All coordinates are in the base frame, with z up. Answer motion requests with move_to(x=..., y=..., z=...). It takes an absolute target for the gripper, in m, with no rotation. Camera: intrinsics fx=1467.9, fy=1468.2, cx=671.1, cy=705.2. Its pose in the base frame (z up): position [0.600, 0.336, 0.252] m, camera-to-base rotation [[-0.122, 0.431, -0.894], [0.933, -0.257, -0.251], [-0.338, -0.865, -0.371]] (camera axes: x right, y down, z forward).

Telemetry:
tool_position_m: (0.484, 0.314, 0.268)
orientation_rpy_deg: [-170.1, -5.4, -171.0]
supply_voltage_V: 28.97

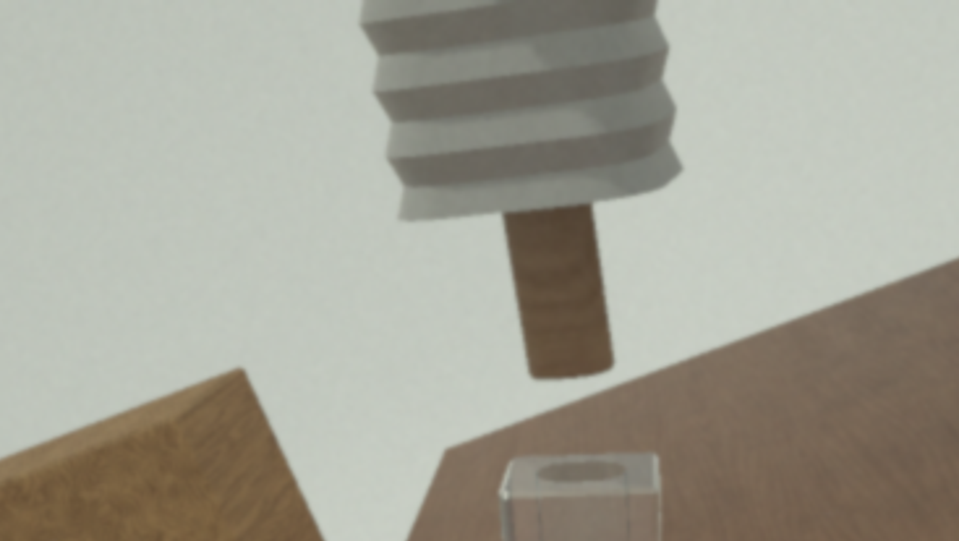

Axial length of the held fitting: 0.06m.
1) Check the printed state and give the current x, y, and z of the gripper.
(0.484, 0.314, 0.268)
